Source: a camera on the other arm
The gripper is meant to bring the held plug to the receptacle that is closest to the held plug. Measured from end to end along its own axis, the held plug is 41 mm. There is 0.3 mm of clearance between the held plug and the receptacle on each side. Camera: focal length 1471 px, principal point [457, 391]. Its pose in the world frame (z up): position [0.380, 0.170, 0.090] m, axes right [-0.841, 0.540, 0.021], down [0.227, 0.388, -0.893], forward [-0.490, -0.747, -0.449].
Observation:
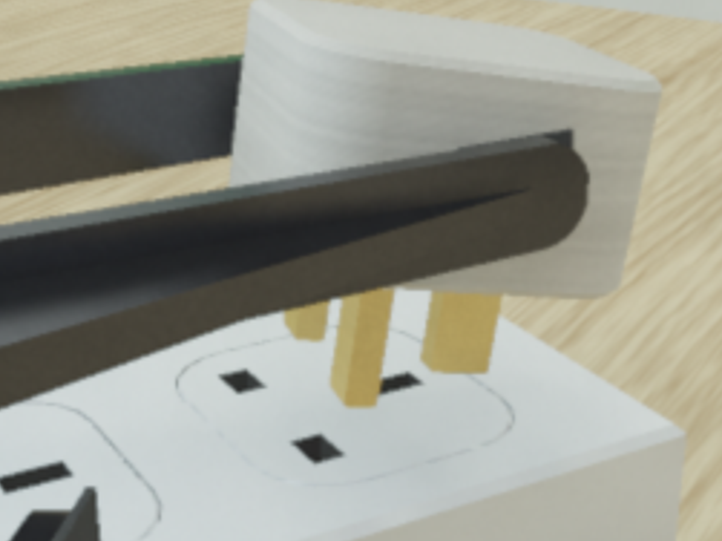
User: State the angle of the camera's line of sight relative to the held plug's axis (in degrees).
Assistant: 71
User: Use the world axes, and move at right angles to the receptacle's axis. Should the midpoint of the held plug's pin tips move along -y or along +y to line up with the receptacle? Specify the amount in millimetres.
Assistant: 11.8 mm -y
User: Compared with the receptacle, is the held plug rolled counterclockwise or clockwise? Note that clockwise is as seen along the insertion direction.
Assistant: Clockwise
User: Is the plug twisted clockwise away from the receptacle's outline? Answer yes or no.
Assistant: Yes
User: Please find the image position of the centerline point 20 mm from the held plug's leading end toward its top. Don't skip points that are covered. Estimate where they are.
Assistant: [423, 214]
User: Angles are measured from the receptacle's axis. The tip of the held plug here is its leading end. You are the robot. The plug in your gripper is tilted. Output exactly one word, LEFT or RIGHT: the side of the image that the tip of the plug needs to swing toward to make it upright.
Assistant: RIGHT
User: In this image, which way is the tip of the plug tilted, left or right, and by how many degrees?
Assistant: Left, 9 degrees
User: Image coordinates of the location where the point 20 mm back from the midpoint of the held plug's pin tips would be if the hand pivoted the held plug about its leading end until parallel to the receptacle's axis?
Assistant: [398, 217]
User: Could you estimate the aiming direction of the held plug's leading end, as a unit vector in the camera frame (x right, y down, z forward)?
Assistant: [-0.17, 0.93, 0.34]
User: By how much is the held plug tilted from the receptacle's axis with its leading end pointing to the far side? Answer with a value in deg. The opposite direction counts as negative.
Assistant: -6
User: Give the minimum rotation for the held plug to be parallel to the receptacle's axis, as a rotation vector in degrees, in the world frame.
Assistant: [-1, 11, 0]
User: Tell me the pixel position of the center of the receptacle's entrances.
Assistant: [342, 396]
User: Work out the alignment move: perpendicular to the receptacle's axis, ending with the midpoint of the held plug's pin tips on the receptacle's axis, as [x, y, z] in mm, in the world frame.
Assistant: [1.8, -11.8, 0.0]
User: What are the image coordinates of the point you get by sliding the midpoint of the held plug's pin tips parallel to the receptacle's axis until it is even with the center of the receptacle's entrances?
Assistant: [398, 429]
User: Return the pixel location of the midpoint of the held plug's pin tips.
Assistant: [398, 367]
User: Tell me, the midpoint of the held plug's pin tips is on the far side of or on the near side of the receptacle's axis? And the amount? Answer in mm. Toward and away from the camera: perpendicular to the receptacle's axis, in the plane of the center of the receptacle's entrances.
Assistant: 9.4 mm to the near side
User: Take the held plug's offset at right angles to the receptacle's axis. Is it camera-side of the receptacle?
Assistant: Yes.
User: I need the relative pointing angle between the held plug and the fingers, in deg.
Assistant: 101
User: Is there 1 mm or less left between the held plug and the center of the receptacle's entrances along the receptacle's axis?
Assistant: No
